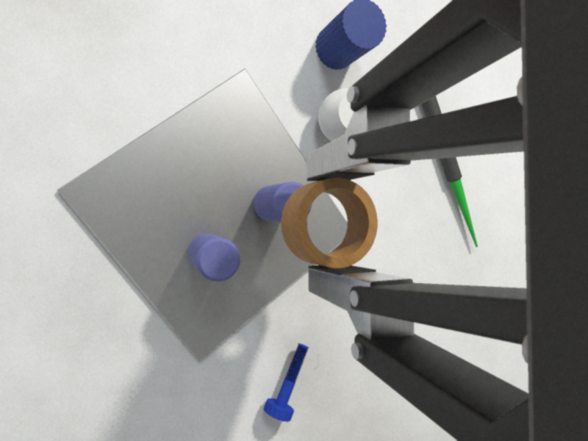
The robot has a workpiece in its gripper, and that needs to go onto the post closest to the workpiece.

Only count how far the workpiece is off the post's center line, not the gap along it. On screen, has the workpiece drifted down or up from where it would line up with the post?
Down
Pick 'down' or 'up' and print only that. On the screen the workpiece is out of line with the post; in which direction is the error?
down
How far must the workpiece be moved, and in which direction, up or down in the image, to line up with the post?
8.1 mm up
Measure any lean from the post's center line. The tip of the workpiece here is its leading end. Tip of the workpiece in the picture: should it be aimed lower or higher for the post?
higher
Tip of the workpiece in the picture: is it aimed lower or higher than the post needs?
lower
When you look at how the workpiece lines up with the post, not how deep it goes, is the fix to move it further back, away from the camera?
No
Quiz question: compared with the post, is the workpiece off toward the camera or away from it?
Away from it
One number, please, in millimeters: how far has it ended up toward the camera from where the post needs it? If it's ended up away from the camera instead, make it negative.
-6.2 mm
